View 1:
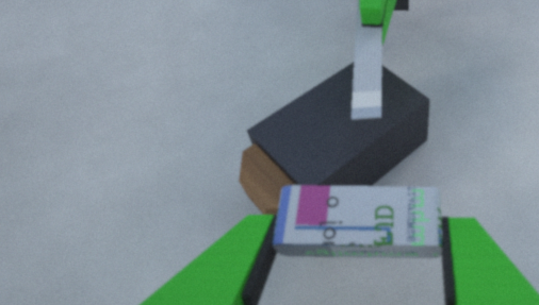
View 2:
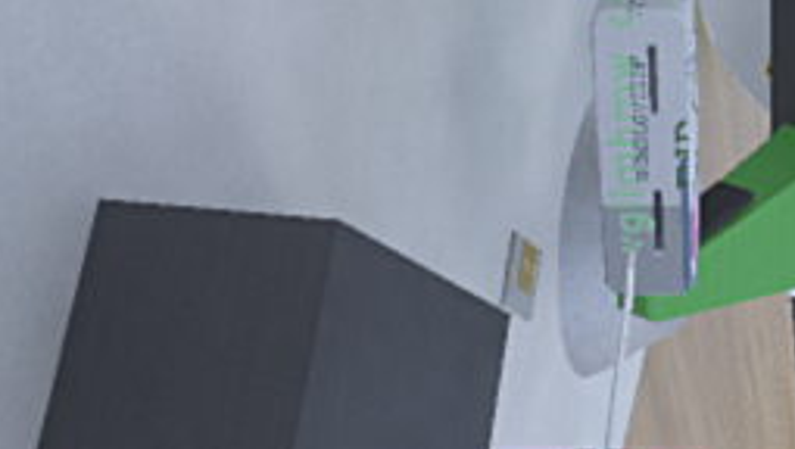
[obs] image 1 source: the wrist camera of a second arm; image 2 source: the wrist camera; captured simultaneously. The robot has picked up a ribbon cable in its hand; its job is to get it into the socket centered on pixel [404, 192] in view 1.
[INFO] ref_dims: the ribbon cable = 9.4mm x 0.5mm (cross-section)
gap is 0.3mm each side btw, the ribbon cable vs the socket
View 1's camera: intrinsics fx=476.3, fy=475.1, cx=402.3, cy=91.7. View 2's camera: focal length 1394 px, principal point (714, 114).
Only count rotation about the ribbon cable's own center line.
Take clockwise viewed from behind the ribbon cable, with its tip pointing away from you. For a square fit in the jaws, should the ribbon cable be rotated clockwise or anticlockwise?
Anticlockwise
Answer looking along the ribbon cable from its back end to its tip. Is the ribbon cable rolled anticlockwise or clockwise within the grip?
Clockwise
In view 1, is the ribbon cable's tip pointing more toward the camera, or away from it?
Toward
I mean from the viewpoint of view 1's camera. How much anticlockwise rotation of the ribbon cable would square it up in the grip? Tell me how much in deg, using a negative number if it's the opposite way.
-6
